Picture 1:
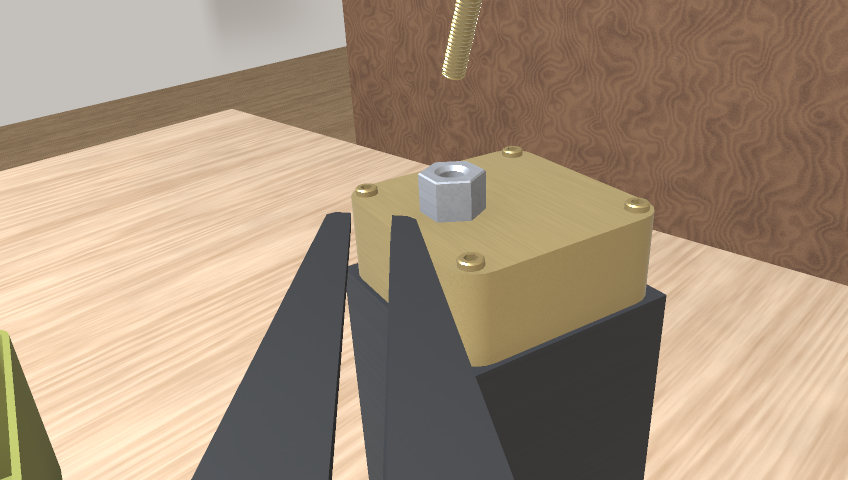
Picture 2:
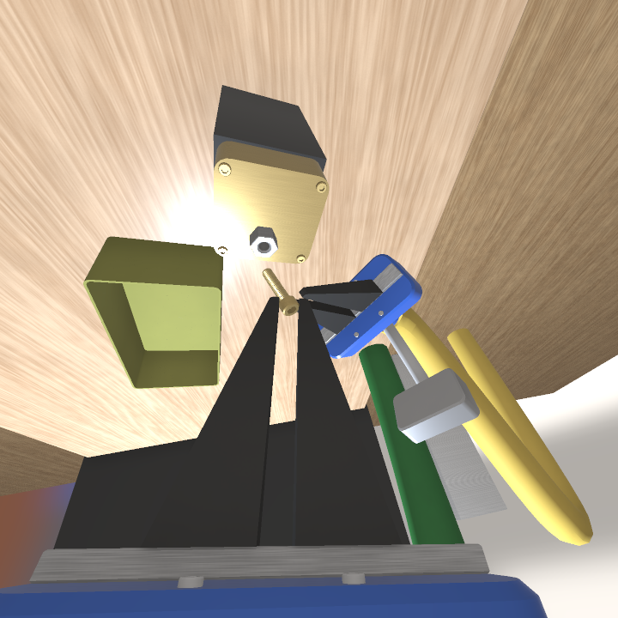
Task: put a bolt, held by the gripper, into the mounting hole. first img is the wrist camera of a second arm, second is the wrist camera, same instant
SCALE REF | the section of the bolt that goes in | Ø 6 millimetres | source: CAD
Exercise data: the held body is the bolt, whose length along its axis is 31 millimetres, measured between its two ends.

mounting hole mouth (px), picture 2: (264, 247)
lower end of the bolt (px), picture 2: (266, 272)
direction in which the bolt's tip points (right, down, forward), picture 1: [-0.16, 0.73, 0.67]
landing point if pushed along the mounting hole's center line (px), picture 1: (456, 169)
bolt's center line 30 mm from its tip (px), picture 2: (291, 309)
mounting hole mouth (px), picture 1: (451, 171)
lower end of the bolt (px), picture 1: (453, 74)
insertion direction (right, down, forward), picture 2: [-0.17, -0.75, 0.64]
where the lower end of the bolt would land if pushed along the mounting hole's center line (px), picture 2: (264, 245)
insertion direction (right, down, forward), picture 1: [0.05, 0.89, 0.45]
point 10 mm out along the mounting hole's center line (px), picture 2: (265, 257)
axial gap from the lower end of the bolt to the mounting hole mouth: 24.7 mm
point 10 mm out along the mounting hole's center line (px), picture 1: (450, 134)
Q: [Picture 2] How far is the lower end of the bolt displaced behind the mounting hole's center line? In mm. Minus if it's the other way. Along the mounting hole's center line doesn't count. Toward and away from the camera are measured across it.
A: -1.6
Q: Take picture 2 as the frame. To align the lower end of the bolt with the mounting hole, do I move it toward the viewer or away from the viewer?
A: away
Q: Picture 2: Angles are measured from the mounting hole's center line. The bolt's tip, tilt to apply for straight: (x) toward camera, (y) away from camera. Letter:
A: y
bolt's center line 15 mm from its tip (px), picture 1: (465, 16)
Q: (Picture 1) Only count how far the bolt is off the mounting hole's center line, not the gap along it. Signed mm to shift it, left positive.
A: 1.2 mm
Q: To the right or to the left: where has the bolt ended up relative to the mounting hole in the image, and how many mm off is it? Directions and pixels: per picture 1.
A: To the right, 1.2 mm
